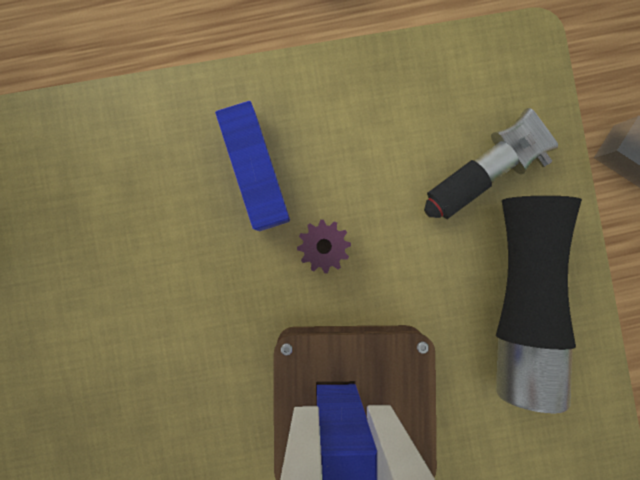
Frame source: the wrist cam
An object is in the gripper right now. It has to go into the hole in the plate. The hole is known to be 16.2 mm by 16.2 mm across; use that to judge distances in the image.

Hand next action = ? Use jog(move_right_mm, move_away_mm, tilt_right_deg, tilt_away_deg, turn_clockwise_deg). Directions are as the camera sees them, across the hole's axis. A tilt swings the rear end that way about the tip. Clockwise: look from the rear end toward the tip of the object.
jog(0.1, -0.2, 0, 0, 0)
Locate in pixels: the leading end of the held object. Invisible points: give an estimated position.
(336,403)
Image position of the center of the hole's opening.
(335,401)
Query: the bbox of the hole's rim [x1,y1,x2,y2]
[316, 381, 355, 421]
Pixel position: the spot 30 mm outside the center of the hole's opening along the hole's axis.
(341,436)
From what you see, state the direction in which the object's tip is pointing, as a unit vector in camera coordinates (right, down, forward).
[-0.03, 0.02, 1.00]
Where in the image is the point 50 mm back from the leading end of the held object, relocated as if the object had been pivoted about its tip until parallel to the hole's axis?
(348,475)
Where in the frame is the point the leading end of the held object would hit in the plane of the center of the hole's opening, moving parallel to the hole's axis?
(335,401)
